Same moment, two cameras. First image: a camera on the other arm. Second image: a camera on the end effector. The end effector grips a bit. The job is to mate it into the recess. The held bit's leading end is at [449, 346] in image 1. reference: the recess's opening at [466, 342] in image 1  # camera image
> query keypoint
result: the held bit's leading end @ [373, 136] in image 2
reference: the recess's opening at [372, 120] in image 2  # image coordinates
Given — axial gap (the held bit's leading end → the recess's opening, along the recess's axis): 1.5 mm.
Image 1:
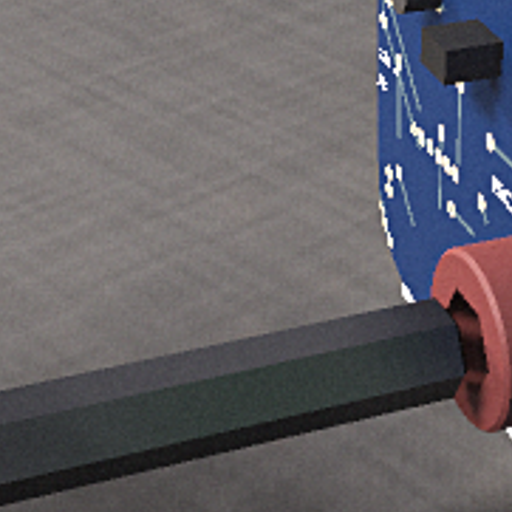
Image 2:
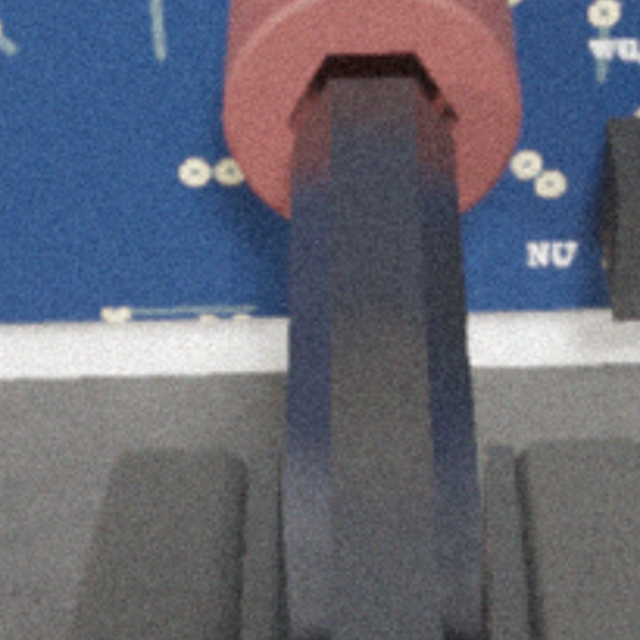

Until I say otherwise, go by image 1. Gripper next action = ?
It's lined up and straight, so guide it straight in.
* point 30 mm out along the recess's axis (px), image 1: [112, 421]
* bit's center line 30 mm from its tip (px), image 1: [93, 427]
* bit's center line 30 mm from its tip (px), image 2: [382, 504]
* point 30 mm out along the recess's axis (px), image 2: [379, 481]
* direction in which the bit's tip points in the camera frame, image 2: [-0.01, -0.67, 0.74]
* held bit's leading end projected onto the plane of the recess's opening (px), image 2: [372, 121]
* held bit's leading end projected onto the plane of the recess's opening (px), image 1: [466, 343]
